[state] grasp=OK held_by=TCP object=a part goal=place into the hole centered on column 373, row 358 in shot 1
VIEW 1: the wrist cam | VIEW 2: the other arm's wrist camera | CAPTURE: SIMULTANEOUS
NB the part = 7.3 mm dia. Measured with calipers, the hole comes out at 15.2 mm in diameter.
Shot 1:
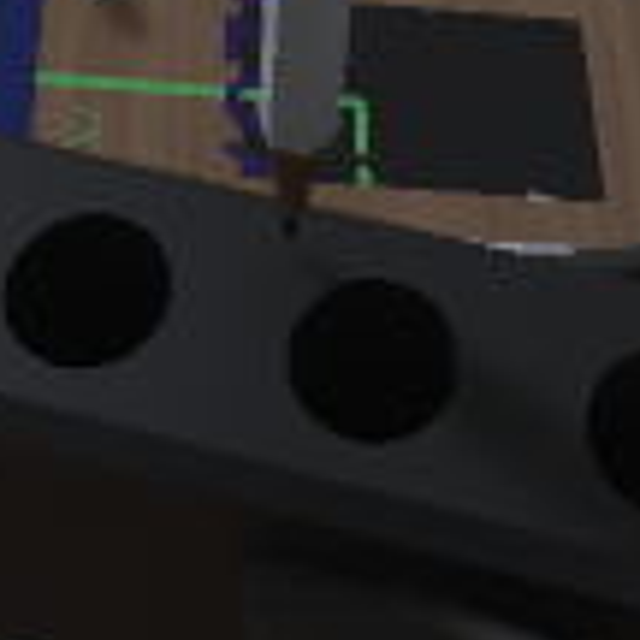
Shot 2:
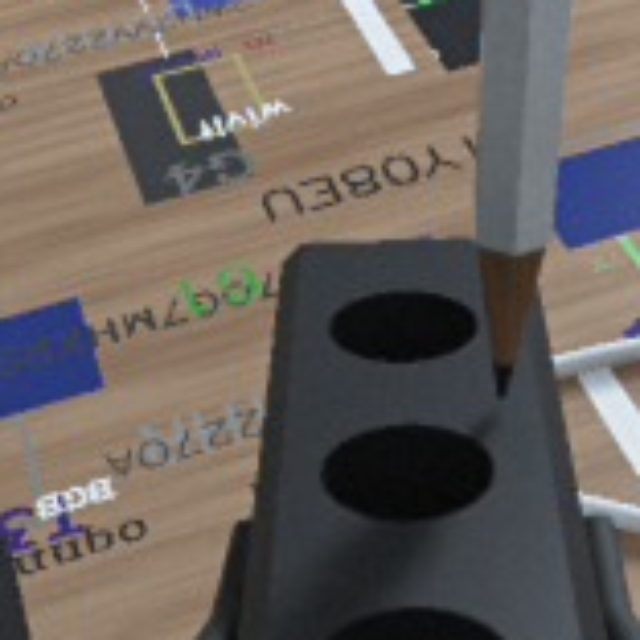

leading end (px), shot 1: (289,236)
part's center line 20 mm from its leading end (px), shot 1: (300,91)
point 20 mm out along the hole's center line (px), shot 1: (377,217)
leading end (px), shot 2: (501,396)
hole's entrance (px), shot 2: (407,470)
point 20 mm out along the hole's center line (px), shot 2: (400,253)
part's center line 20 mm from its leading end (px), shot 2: (514,189)
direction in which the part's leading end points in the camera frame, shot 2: [-0.02, 0.74, 0.67]
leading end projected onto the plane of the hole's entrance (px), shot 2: (501,407)
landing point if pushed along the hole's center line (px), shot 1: (289,243)
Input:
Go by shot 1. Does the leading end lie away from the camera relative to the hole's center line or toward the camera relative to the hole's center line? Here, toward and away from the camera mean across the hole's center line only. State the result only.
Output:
away
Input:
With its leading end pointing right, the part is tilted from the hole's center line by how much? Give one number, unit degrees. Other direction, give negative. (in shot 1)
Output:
-3
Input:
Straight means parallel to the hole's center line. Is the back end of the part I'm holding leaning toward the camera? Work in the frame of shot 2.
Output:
Yes.
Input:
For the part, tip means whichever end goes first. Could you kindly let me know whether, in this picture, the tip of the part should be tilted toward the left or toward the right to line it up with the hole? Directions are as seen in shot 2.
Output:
The tip should be tilted toward the right.
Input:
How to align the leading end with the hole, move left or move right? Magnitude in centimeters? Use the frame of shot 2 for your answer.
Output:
0.8 cm left
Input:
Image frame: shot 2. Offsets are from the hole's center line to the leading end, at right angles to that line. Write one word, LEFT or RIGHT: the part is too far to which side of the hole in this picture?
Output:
RIGHT
